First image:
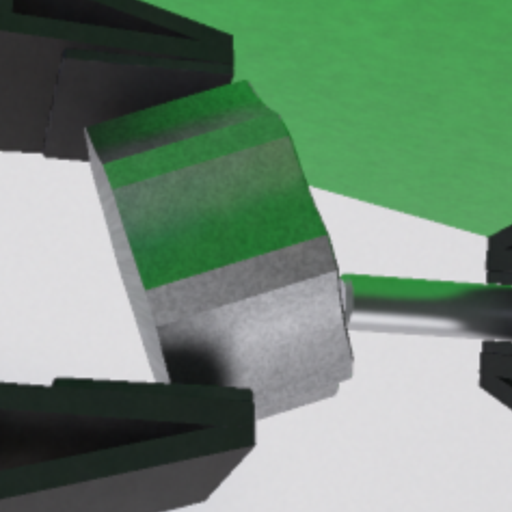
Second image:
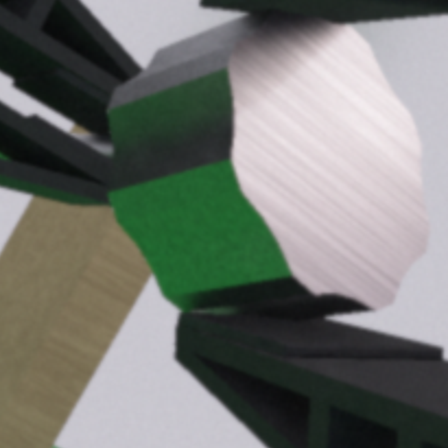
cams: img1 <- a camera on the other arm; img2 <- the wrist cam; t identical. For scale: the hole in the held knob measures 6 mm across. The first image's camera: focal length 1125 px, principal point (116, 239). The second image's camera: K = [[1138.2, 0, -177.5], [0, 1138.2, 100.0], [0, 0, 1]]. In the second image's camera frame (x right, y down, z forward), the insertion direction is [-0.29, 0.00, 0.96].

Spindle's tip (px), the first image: (337, 301)
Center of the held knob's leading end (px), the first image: (290, 237)
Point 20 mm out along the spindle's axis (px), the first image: (139, 286)
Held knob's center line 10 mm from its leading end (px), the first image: (187, 269)
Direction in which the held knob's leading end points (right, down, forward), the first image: [0.95, -0.29, 0.05]
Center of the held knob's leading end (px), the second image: (205, 184)
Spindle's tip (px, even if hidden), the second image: (230, 166)
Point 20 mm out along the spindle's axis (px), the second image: (360, 177)
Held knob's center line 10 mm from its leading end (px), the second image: (285, 163)
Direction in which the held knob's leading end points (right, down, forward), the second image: [-0.52, 0.27, 0.81]
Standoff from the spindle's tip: 0.0073 m
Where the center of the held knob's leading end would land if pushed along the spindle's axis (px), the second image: (165, 180)
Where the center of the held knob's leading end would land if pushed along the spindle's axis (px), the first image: (366, 243)

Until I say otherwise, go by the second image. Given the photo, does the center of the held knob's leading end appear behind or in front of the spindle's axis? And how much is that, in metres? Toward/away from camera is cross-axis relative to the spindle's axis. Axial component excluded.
0.0084 m in front

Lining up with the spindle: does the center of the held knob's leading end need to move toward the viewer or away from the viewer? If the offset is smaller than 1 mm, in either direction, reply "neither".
Away

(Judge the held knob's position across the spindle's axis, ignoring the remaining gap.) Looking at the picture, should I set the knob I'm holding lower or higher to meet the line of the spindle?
higher

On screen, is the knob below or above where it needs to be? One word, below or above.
below

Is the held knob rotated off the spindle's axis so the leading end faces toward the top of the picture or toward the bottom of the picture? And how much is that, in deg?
16.9° down

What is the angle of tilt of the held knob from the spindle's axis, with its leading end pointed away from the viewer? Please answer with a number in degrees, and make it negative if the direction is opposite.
-14.3

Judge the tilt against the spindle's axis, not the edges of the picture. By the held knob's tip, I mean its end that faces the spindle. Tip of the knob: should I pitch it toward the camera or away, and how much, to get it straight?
Away, 14.3°

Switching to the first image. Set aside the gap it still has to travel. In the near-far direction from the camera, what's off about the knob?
It's too near the camera.

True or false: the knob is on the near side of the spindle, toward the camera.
True
